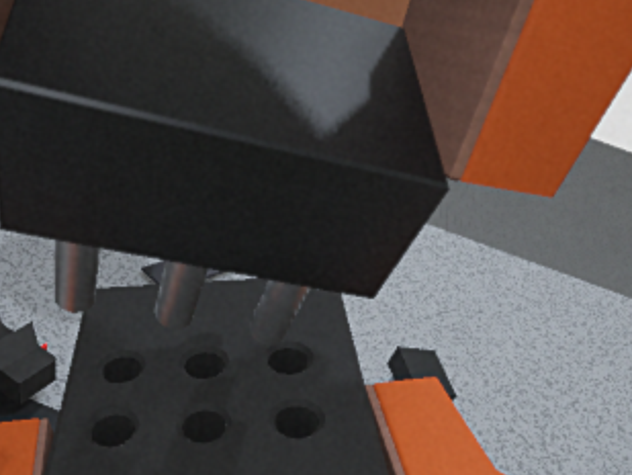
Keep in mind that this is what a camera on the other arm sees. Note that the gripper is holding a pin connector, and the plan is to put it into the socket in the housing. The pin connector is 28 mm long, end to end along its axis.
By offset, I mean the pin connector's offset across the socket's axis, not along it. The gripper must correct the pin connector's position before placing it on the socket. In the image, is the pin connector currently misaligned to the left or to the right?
To the left
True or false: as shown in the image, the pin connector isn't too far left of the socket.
False
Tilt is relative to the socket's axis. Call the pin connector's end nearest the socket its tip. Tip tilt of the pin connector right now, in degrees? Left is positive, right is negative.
+16°
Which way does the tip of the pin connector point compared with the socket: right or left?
Left
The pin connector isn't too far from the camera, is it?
Yes, it is.
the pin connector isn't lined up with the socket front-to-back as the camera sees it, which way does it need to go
forward, toward the camera
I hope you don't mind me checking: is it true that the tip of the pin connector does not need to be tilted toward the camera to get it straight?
No
